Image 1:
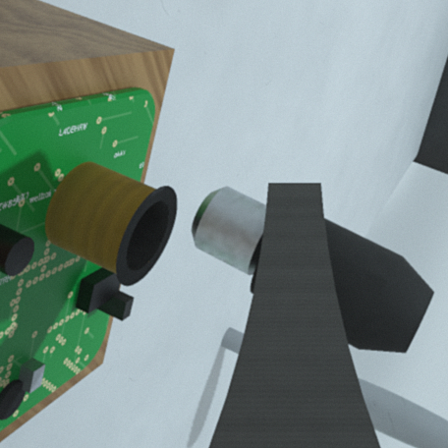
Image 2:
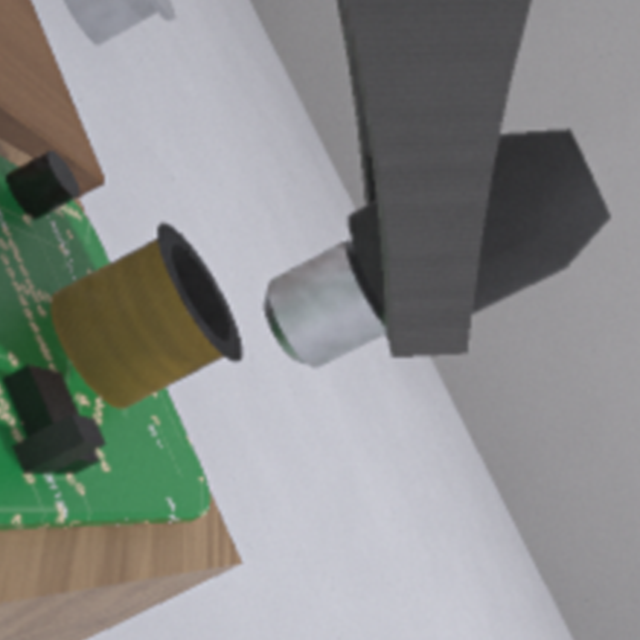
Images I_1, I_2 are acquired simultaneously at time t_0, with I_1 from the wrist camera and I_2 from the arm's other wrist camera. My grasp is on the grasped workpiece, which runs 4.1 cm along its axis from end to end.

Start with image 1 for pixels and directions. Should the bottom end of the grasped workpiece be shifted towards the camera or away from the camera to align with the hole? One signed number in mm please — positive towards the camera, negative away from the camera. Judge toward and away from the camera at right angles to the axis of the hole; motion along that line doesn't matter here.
+4.2
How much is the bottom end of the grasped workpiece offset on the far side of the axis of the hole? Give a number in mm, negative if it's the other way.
+4.2
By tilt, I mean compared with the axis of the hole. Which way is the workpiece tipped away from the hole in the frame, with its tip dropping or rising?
rising
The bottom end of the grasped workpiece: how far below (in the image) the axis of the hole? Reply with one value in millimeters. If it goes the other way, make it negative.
-7.4
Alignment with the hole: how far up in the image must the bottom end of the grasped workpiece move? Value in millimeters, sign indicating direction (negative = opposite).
-7.4
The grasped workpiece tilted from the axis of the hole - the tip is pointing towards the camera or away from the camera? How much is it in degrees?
towards, 4 degrees
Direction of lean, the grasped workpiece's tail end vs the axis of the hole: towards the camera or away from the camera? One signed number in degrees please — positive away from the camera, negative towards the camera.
+4
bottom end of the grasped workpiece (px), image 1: (204, 212)
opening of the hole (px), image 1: (148, 235)
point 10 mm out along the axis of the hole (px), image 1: (199, 258)
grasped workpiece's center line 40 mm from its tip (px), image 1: (414, 319)
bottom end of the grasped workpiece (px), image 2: (282, 330)
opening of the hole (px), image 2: (201, 293)
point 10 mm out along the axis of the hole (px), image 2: (275, 254)
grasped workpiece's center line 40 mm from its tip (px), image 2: (583, 177)
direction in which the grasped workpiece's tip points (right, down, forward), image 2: [-0.89, 0.41, 0.20]
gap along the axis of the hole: 5.9 mm
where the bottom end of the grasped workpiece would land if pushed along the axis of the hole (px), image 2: (239, 352)
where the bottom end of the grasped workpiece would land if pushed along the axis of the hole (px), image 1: (175, 200)
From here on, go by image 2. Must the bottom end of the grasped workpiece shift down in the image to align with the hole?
no
